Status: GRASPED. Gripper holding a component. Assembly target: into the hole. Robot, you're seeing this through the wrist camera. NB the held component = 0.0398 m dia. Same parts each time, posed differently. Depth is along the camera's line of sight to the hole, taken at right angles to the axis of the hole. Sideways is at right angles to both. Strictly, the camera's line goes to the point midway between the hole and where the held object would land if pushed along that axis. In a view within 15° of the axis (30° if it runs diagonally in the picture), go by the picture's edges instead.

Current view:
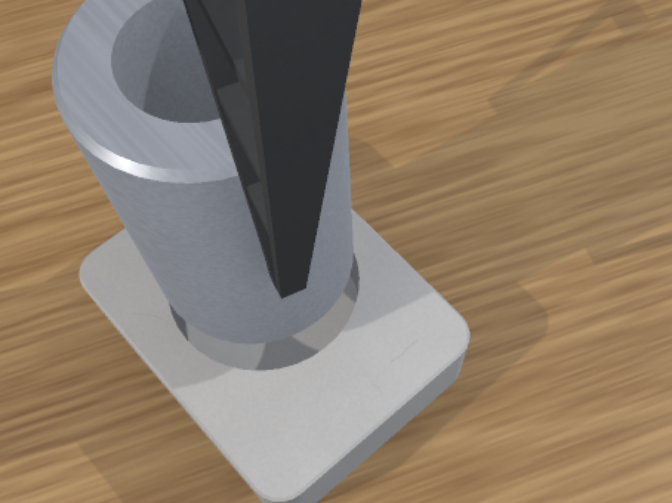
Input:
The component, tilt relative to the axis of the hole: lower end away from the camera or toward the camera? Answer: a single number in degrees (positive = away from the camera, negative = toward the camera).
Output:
0

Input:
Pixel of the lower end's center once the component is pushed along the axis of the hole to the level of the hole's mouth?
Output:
[263, 280]

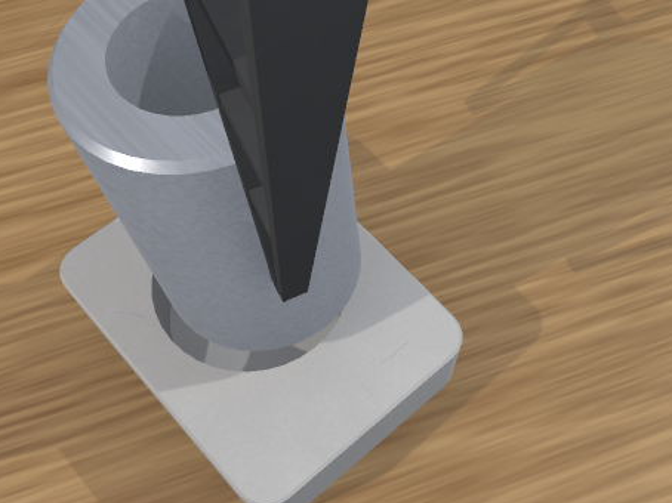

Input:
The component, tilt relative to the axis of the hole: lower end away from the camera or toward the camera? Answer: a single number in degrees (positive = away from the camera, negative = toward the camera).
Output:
-3

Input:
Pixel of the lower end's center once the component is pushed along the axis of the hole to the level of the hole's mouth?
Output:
[267, 279]

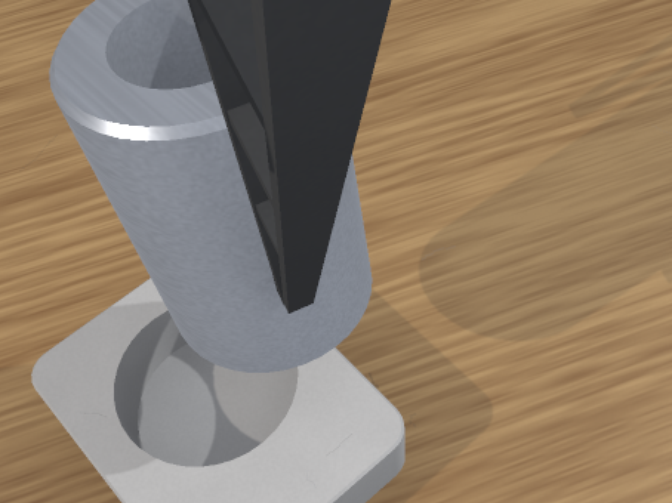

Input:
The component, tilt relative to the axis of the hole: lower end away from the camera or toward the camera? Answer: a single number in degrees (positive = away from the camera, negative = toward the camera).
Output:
-7

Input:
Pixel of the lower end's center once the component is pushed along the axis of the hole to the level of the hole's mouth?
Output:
[290, 348]

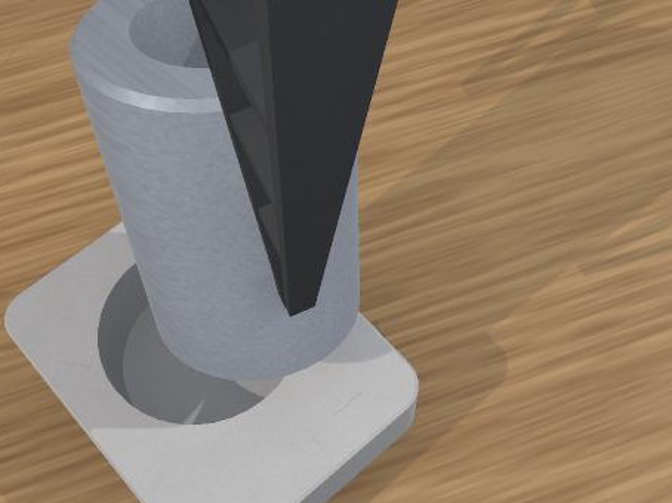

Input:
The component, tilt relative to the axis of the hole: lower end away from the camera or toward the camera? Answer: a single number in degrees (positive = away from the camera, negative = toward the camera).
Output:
-17

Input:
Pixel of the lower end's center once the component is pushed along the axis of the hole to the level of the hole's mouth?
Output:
[263, 316]

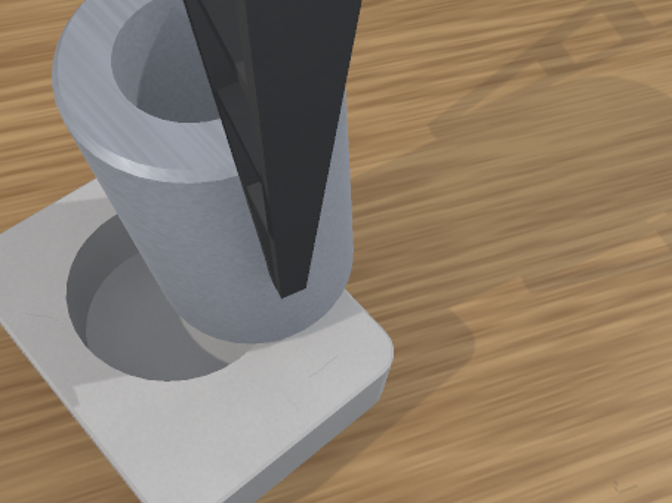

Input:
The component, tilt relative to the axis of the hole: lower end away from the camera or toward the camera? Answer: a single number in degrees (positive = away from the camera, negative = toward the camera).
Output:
+2

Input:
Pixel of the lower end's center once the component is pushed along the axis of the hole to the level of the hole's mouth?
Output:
[255, 261]

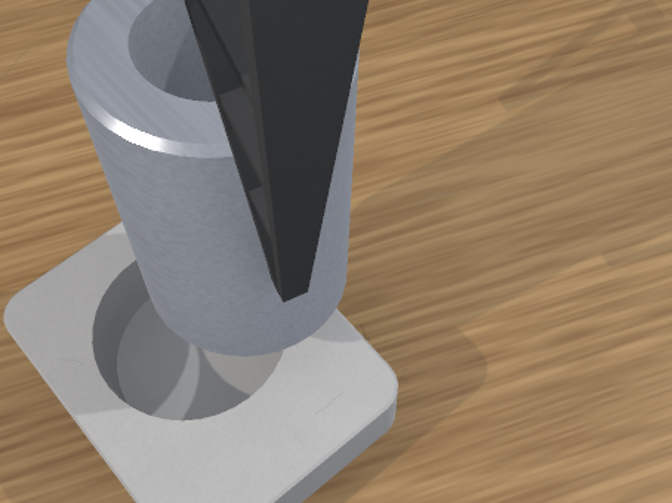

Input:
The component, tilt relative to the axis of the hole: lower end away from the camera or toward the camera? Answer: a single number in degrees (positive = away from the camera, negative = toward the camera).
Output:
-4

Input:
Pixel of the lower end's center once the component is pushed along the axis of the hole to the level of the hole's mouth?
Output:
[257, 296]

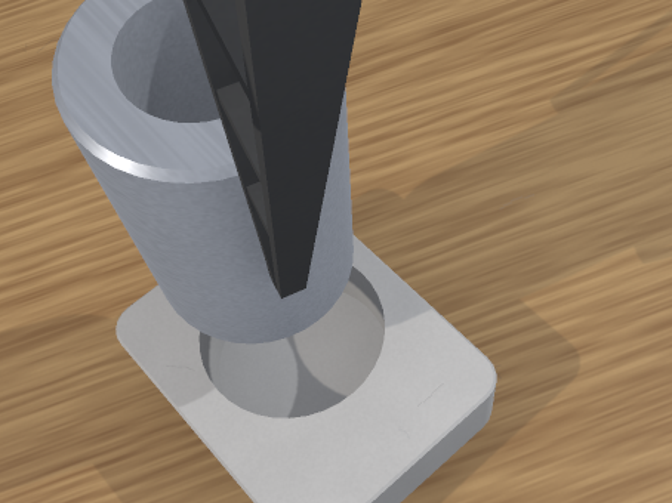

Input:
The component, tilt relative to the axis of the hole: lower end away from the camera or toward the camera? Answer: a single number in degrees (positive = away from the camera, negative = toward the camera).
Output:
+5

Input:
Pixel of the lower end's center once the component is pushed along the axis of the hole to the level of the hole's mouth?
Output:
[275, 301]

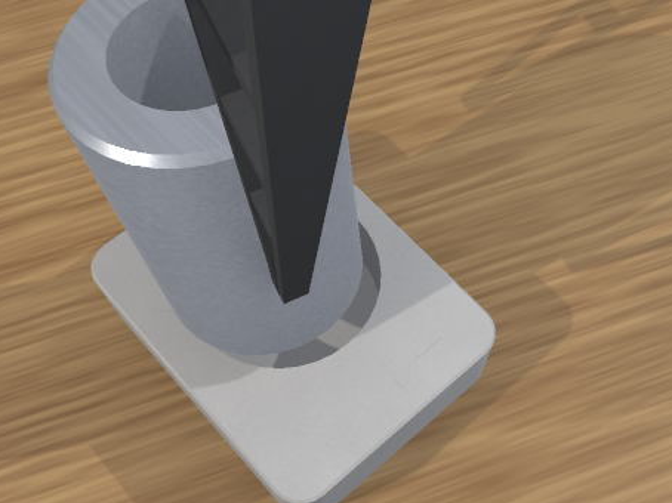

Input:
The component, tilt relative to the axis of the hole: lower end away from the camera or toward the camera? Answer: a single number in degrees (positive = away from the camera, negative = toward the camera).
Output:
-5

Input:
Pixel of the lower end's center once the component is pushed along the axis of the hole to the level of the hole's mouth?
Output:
[268, 282]
